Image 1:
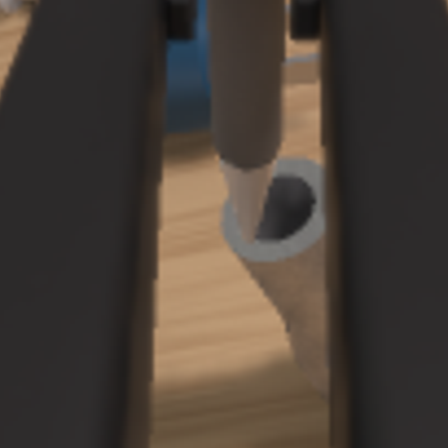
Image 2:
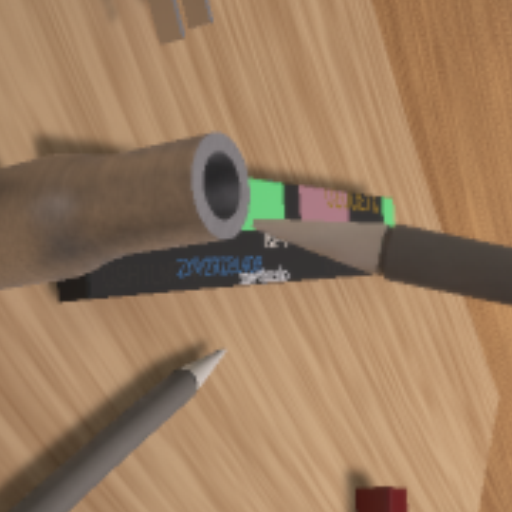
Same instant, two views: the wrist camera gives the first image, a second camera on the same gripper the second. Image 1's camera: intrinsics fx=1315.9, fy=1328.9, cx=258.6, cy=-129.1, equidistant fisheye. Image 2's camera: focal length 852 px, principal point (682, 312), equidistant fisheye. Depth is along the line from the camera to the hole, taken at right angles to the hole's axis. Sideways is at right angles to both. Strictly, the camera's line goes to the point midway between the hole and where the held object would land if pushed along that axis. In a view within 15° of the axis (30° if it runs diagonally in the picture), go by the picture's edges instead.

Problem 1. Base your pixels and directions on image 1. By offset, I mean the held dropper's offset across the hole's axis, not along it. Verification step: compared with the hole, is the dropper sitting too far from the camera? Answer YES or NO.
NO

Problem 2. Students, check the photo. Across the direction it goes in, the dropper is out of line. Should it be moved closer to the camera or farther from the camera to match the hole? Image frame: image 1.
Farther

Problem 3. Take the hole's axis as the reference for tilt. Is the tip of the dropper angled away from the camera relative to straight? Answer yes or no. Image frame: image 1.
yes

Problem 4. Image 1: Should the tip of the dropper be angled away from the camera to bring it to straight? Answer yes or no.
no

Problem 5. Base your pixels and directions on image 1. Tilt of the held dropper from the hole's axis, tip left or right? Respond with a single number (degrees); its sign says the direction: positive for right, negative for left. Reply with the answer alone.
-18
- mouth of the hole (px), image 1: (278, 208)
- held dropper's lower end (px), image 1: (248, 238)
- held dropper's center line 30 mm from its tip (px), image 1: (246, 71)
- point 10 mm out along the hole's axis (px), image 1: (249, 164)
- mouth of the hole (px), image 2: (222, 185)
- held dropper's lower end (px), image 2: (254, 223)
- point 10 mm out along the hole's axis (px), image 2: (279, 175)
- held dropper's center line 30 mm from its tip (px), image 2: (471, 268)
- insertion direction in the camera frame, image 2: [-0.99, 0.08, 0.06]
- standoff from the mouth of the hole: 10.6 mm
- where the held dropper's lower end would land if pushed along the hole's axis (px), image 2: (191, 233)
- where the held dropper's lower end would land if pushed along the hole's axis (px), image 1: (280, 283)

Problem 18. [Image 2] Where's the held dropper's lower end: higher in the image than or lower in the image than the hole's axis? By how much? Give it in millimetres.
lower, 5.9 mm
